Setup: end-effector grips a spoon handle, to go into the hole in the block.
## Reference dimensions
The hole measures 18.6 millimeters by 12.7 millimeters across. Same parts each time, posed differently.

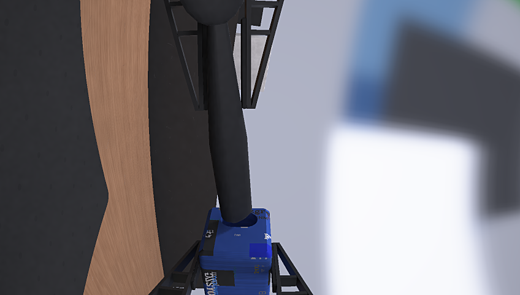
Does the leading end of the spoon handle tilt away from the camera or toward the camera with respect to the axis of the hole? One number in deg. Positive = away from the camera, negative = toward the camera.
13

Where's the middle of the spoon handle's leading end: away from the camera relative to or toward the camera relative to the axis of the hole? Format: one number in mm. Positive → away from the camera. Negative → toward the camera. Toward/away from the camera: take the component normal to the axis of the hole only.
0

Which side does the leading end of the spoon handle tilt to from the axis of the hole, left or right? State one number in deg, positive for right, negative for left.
4

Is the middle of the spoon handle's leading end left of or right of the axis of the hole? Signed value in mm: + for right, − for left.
-1

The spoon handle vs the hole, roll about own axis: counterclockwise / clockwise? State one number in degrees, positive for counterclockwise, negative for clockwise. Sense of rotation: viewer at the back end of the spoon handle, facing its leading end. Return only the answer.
34

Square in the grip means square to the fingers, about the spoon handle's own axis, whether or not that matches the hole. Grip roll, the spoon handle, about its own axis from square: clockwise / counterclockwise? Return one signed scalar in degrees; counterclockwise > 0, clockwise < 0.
25

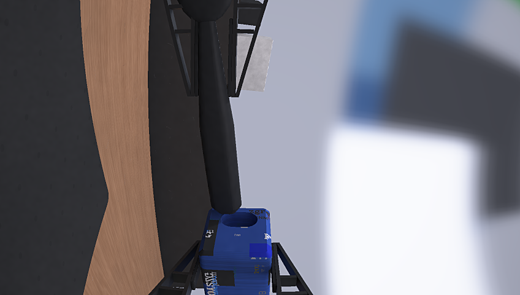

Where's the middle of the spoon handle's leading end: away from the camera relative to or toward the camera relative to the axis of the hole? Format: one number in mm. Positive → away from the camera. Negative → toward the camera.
7

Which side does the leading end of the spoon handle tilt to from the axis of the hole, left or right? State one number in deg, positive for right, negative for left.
4

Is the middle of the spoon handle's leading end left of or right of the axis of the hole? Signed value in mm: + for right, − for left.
-6

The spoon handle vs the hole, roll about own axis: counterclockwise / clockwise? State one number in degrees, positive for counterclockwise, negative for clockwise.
-8

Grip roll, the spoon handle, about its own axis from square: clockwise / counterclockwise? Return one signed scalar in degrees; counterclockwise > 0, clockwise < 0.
-8

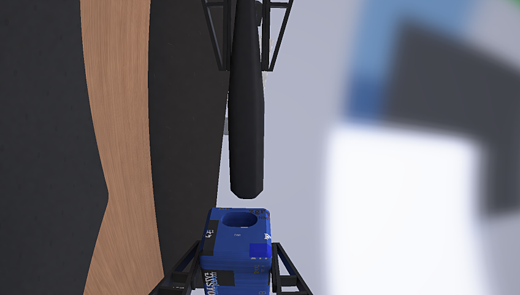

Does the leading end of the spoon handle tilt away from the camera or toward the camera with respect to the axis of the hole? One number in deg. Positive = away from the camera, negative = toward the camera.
-1

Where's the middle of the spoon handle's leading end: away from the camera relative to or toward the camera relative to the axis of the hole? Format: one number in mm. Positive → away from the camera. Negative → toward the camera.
3

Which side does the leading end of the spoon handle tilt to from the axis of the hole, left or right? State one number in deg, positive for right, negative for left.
1

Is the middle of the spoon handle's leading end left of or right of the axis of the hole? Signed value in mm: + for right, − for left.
4

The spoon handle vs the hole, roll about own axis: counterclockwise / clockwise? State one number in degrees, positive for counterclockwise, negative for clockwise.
-1

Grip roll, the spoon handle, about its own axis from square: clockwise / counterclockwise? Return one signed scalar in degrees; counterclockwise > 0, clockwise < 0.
0

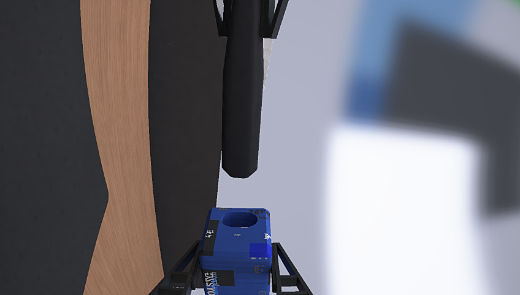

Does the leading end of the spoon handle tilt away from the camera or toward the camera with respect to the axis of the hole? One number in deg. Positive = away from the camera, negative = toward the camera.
4

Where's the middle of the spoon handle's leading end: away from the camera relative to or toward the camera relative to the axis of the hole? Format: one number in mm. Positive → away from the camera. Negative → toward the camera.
-2

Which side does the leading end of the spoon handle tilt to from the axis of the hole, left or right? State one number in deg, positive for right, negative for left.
-2

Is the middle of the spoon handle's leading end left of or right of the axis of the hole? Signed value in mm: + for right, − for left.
0

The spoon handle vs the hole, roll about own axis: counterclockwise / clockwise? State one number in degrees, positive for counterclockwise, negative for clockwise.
-5

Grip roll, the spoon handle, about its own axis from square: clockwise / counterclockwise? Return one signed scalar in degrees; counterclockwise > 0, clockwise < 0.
21

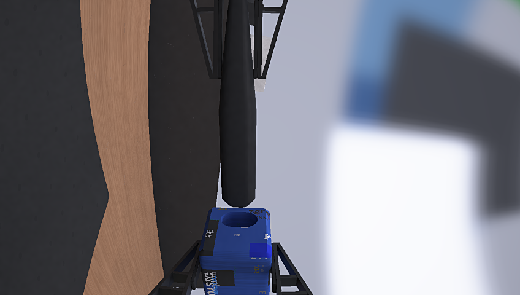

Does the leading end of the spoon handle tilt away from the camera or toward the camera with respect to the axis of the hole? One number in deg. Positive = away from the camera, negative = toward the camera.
0

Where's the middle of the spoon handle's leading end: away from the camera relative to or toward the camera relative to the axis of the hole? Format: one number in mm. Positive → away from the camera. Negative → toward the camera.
0

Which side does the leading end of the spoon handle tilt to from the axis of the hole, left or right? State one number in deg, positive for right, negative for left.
0

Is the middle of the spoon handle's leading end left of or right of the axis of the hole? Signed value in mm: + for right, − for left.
0

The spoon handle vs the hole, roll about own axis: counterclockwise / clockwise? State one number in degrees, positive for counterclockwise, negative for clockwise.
0

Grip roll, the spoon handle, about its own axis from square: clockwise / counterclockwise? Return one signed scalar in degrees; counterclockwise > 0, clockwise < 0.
0

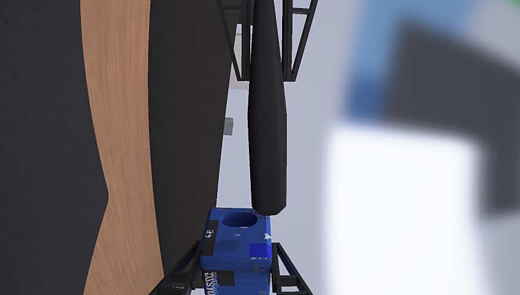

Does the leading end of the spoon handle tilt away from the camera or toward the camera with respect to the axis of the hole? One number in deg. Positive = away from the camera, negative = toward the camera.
-2

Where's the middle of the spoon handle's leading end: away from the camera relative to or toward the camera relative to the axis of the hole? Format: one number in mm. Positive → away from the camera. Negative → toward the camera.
-6

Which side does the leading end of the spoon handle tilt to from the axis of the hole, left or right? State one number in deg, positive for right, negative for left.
3

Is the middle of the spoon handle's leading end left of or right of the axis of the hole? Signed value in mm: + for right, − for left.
15

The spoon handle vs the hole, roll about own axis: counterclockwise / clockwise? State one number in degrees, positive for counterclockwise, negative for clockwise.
4

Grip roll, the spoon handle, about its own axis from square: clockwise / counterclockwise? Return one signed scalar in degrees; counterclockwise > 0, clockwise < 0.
0

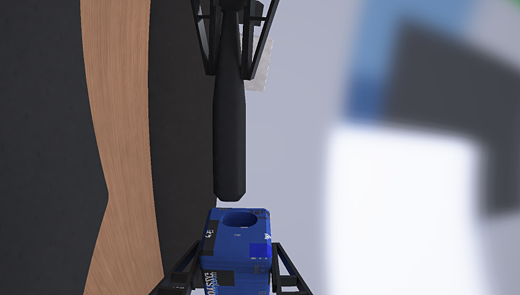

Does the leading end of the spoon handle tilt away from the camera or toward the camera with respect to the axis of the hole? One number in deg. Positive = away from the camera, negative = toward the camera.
-17

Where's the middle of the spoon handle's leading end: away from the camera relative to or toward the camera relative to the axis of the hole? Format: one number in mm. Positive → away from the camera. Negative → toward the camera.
3

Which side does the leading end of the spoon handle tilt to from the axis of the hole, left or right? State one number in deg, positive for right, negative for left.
-1

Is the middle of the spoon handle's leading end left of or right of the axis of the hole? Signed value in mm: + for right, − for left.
-4

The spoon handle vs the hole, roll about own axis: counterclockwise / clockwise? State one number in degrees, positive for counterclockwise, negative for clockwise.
0

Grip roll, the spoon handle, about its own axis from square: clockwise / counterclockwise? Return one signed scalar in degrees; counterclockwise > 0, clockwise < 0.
19

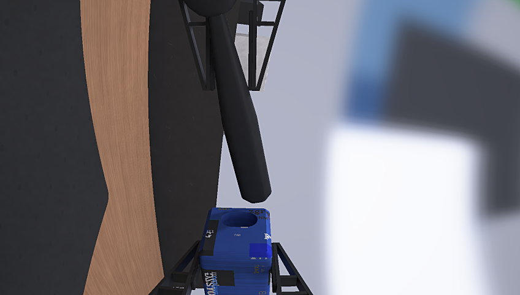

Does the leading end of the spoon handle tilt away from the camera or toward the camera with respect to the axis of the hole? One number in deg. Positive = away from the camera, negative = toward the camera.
6

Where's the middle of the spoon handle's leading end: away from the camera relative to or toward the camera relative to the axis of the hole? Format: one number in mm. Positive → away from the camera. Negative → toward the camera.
11

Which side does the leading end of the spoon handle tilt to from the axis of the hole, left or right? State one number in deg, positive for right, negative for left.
11

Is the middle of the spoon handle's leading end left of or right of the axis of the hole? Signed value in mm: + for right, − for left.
10

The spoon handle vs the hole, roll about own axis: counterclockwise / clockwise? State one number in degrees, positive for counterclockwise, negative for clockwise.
0

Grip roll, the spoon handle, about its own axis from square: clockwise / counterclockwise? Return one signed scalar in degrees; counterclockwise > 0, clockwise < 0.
1
